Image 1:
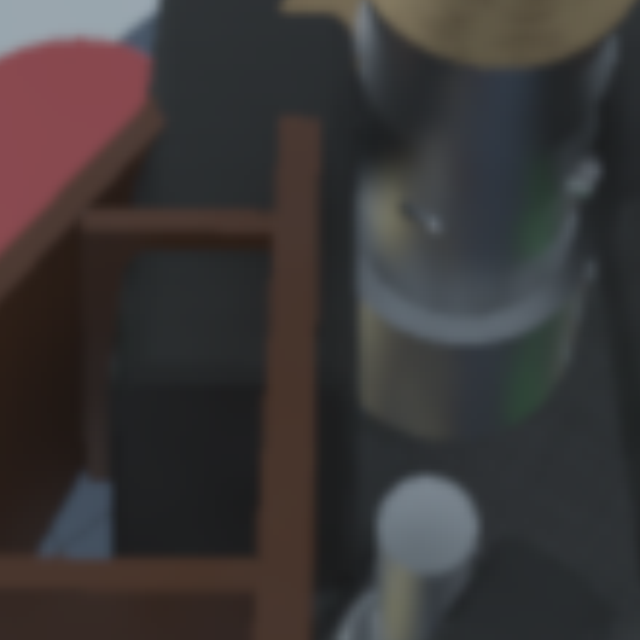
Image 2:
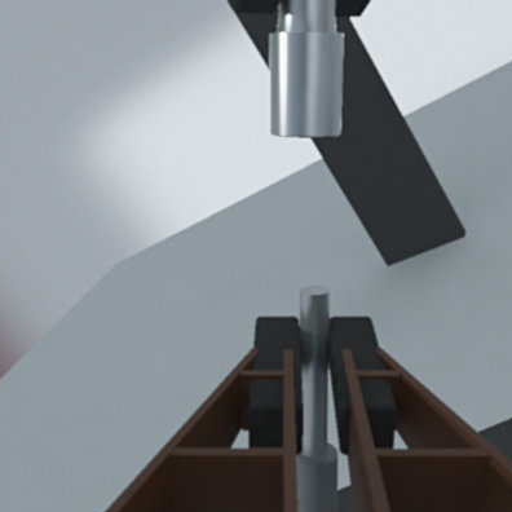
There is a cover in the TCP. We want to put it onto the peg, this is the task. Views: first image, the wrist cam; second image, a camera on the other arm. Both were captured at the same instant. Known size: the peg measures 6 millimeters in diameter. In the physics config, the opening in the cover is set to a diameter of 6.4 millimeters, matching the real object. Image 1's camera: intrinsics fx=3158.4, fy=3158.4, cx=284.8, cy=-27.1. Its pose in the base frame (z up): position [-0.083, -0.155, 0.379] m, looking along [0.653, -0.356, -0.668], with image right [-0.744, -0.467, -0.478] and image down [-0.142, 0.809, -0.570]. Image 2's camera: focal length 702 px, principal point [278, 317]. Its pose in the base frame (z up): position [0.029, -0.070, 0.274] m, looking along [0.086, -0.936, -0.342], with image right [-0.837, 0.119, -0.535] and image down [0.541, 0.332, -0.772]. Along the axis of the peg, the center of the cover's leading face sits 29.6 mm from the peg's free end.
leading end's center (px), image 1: [448, 319]
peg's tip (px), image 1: [427, 525]
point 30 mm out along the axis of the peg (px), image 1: [443, 382]
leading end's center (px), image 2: [305, 134]
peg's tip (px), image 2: [314, 290]
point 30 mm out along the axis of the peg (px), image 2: [315, 133]
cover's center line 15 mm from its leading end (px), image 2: [306, 49]
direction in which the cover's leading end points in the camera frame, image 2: [0.00, 0.94, 0.34]
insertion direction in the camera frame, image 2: [0.01, 0.94, 0.34]
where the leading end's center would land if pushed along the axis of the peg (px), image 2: [305, 285]
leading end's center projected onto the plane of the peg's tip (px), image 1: [431, 468]

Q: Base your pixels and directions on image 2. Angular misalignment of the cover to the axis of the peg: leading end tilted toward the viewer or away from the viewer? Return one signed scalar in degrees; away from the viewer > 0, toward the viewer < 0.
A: 0.3

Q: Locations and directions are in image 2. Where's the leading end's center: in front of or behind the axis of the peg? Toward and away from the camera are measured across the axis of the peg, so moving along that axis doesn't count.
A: behind

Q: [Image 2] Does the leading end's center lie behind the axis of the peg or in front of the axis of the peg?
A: behind

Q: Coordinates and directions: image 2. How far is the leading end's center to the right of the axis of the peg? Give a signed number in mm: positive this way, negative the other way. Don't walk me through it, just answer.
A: -1.9

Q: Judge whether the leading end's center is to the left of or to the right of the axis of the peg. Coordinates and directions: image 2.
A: left
